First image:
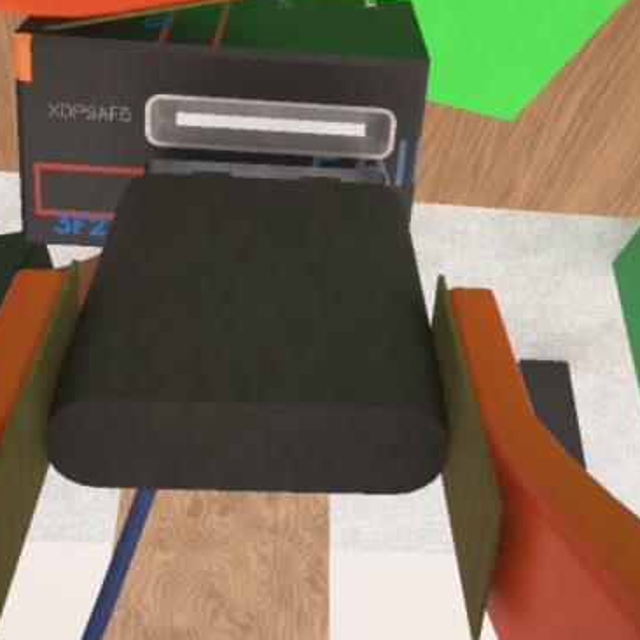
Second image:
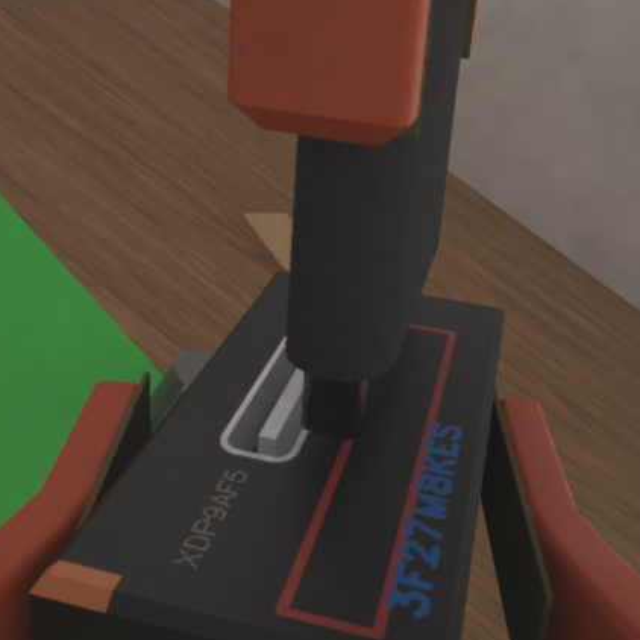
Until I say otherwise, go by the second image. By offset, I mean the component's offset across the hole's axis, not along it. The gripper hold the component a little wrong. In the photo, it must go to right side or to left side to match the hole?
Left side
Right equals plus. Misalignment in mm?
6.6 mm
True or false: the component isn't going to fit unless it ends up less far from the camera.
False
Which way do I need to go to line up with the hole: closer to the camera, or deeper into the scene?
Deeper into the scene.
